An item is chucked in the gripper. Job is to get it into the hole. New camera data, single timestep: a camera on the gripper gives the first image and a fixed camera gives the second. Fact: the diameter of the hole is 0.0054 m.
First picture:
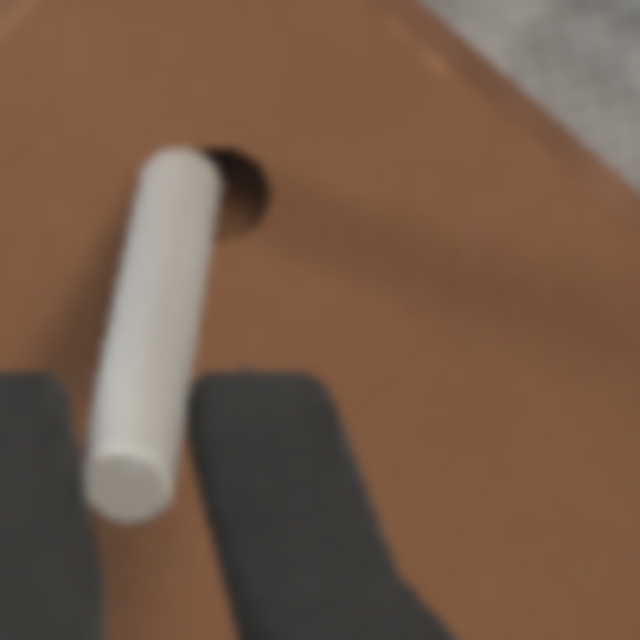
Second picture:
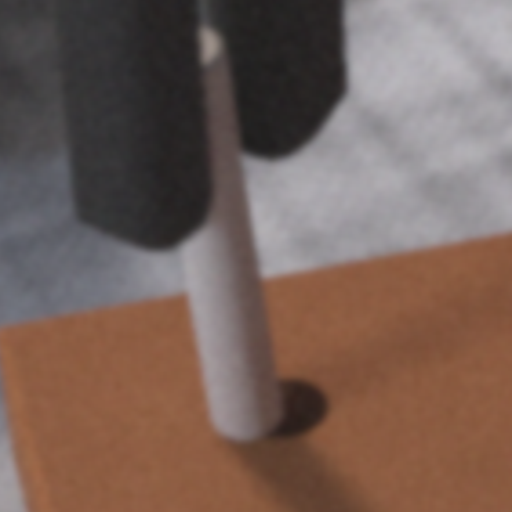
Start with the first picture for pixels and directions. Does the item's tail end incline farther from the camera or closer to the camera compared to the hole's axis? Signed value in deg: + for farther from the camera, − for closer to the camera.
2

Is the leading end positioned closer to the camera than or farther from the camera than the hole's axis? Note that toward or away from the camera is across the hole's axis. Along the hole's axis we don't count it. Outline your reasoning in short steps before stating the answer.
The first picture: leading end at (180, 181), hole at (218, 194)
The second picture: leading end at (247, 416), hole at (282, 408)
Let g be the gap along the axis, d the offset away from the first picture's camera, and s the offset to the right in the first picture
s ≈ -1.7 mm
In the first picture it looks -1.0 mm out along the axis: 0.42 g + 0.91 d + 0.01 s = -1.0
In the second picture it looks -0.3 mm out along the axis: 0.77 g - 0.28 d + 0.57 s = -0.3
Solving: g = 0.4 mm, d = -1.3 mm
Final answer: Closer

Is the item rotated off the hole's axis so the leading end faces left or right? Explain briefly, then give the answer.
Leading end at (180, 181)
20 mm back along its center line: (144, 381)
If it were straight, that would be at (215, 360)
The difference has a component of 74.2 px left
At about 22.23 px/mm, that's 74.2 / 22.23 = 3.3 mm
Its tail end leans asin(3.3 / 20) = 9° that way, so its leading end points right
Final answer: Right
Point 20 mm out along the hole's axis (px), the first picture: (257, 374)
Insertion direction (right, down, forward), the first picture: [0.07, -0.35, 0.94]
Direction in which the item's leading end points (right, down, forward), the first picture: [0.22, -0.40, 0.89]
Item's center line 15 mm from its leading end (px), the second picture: (216, 235)
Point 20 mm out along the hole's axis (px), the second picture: (257, 121)
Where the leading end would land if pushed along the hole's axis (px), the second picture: (248, 421)
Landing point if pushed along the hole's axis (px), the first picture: (180, 178)

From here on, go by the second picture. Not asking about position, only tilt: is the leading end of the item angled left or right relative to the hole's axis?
Right
